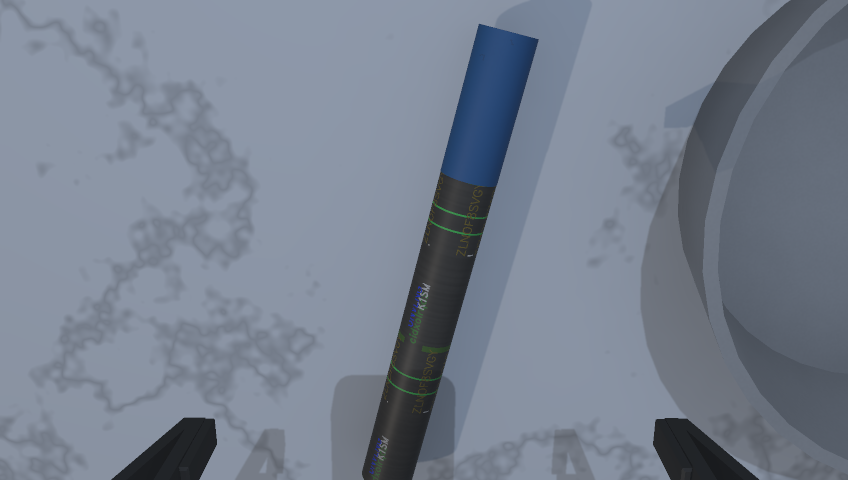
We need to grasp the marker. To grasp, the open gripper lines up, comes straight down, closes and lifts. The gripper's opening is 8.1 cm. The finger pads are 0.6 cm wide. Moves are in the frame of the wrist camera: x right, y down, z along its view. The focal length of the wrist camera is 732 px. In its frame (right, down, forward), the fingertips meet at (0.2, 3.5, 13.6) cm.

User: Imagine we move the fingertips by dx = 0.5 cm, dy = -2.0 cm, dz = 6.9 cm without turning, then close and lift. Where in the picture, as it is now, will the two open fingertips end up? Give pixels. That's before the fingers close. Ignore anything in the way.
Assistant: (305, 293) and (595, 293)

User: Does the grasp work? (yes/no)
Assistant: no
